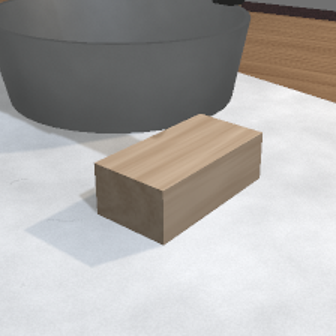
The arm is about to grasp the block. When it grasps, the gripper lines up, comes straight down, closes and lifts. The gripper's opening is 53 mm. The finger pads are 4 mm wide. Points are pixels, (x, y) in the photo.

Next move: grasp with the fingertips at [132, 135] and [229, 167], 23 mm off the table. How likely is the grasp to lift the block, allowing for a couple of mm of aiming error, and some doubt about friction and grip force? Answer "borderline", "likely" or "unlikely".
borderline
